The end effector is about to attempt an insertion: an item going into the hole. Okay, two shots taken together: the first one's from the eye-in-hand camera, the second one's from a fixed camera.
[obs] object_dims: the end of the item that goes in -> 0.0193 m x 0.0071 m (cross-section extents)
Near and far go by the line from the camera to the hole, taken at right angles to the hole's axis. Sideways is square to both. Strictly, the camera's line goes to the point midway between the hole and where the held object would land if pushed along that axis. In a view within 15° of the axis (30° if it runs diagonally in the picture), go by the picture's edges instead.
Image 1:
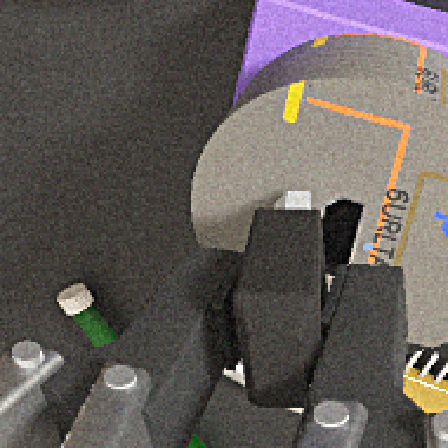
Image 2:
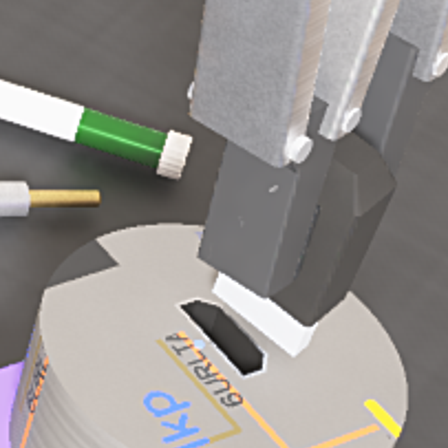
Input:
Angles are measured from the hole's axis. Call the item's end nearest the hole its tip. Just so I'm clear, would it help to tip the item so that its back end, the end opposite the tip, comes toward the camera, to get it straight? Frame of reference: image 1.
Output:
No
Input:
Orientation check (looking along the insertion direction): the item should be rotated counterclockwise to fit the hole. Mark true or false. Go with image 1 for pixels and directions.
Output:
False
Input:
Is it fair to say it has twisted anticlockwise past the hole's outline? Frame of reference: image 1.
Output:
Yes
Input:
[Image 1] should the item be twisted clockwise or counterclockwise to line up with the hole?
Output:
clockwise
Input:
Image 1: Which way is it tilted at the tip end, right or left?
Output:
left
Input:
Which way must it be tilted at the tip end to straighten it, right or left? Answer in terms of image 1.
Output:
right
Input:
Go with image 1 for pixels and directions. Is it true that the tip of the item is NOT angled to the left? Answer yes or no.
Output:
no
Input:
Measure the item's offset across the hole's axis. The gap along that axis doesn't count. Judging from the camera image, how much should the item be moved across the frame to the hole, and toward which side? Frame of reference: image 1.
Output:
8 mm toward the right
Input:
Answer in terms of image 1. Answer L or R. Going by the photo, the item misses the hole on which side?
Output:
L
